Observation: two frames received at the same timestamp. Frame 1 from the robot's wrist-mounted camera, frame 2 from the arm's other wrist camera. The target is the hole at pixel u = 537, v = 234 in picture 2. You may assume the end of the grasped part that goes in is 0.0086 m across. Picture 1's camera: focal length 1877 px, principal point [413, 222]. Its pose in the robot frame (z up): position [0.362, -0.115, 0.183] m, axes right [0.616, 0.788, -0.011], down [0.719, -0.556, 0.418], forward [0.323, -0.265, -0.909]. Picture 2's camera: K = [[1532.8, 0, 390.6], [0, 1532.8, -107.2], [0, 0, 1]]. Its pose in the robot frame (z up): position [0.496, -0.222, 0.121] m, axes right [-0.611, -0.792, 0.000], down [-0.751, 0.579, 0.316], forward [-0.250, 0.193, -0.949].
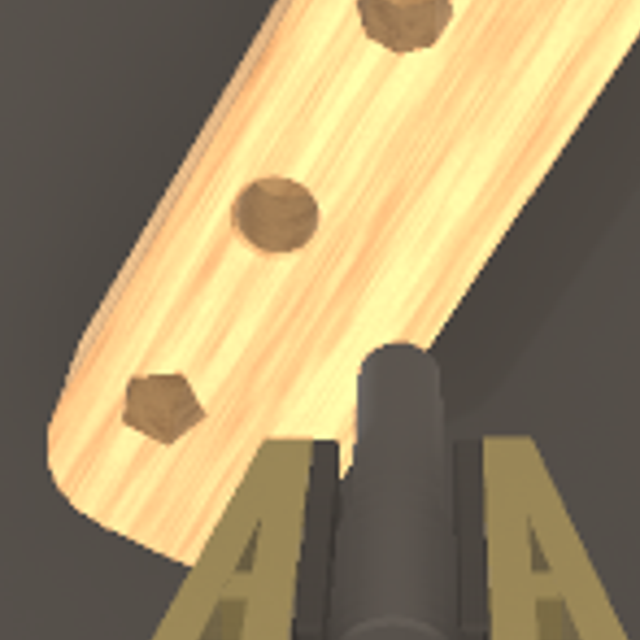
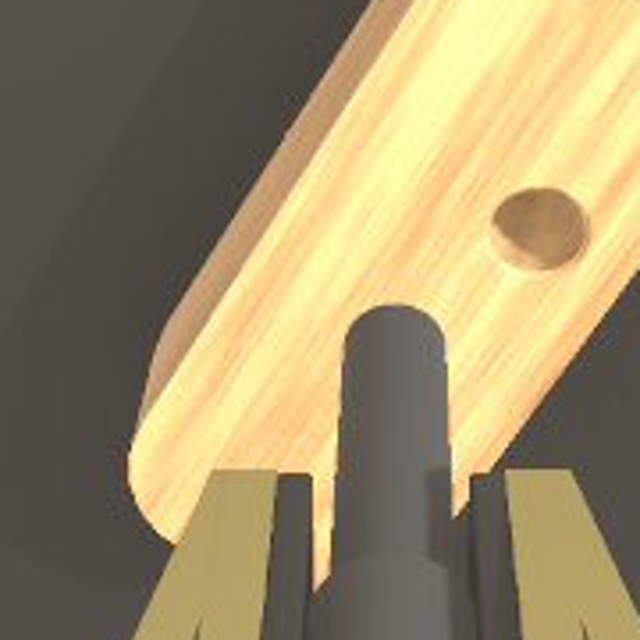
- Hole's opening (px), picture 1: [277, 217]
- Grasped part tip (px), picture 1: [399, 378]
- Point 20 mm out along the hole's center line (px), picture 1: [263, 295]
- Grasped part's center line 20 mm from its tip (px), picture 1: [397, 483]
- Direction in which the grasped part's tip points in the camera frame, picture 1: [0.00, -0.42, 0.91]
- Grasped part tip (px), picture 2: [394, 348]
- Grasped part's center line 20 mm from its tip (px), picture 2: [393, 517]
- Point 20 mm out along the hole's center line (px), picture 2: [558, 352]
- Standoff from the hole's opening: 27.6 mm
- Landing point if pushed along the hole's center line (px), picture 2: [394, 183]
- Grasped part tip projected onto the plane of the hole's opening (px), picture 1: [403, 262]

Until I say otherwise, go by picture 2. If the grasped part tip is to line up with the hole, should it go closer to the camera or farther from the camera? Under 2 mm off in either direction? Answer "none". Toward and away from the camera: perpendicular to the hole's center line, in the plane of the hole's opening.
Farther

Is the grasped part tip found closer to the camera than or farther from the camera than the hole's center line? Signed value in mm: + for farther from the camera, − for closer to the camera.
-7.1

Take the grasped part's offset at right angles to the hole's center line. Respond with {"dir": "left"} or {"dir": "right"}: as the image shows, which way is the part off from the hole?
{"dir": "left"}

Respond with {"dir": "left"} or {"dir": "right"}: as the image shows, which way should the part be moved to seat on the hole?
{"dir": "right"}
